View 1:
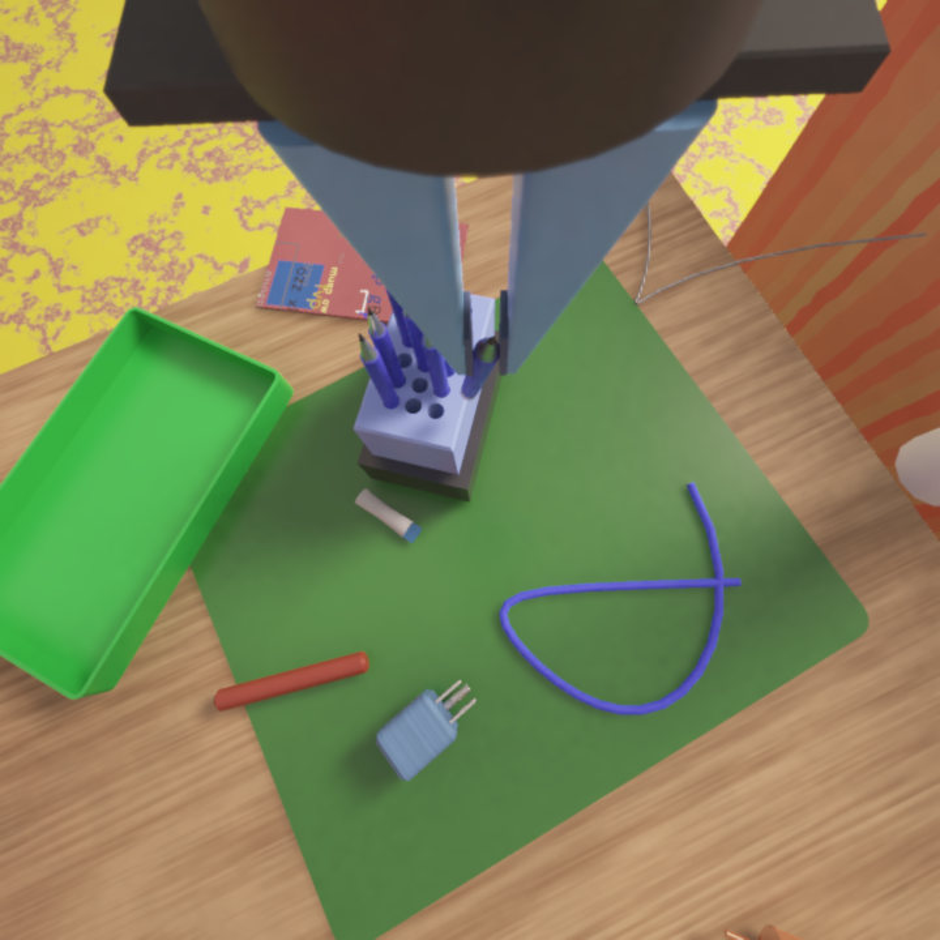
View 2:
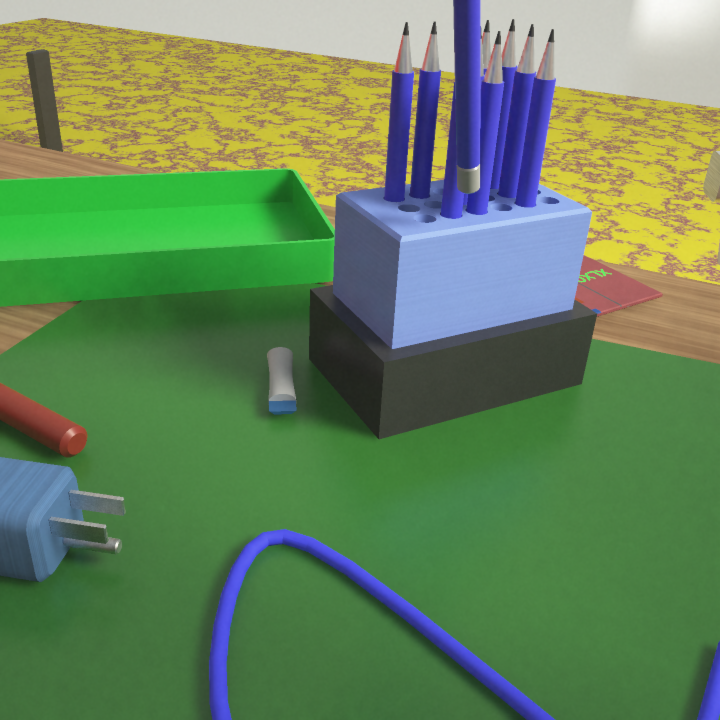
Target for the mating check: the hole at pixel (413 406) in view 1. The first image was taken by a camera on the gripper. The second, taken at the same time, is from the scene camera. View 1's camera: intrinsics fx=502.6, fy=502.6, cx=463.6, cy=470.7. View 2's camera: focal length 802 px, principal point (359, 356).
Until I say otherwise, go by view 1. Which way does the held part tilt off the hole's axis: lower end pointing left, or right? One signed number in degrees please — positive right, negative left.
-2
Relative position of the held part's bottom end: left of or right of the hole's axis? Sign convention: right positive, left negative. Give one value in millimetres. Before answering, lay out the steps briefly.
Lower end at (468, 392), hole at (413, 406)
Gap along the axis ≈ 16.1 mm
Pushed straight in, it lands at (469, 405)
Its miss has a component of 55.0 px right
Scale that way ≈ 1.96 px/mm
Offset = 55.0 / 1.96 = 28.1 mm
Answer: 28.1
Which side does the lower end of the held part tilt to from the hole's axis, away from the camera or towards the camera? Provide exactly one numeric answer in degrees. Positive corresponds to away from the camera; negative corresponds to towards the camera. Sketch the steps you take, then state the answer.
Lower end at (468, 392)
50 mm back along its center line: (476, 375)
If it were straight, that would be at (463, 338)
The difference has a component of 35.8 px towards the camera
At about 2.38 px/mm, that's 35.8 / 2.38 = 15.0 mm
Its top leans asin(15.0 / 50) = 17° that way, so its lower end points away from the camera
Answer: 17
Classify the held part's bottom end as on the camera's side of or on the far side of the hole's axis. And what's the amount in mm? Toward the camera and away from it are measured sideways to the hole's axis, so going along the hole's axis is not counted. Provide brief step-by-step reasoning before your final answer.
View 1: lower end at (468, 392), hole at (413, 406)
View 2: lower end at (468, 188), hole at (409, 208)
Let g be the gap along the axis, d the offset away from view 1's camera, and s the offset to the right in view 1
s ≈ 28.1 mm
In view 1 it looks -3.0 mm out along the axis: 0.41 g + 0.9 d - 0.12 s = -3.0
In view 2 it looks 8.3 mm out along the axis: 0.94 g + 0.29 d - 0.17 s = 8.3
Solving: g = 16.0 mm, d = -6.9 mm
Answer: Camera's side, 6.9 mm
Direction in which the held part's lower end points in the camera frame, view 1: [-0.05, -0.02, 1.00]
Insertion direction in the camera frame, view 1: [0.05, 0.26, 0.96]
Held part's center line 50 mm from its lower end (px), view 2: (467, 54)
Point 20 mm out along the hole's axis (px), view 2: (413, 157)
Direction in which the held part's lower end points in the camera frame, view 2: [0.11, 0.69, 0.71]
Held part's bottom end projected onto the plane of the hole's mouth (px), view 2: (463, 231)
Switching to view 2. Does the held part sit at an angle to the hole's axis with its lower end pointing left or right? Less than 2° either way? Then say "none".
Right
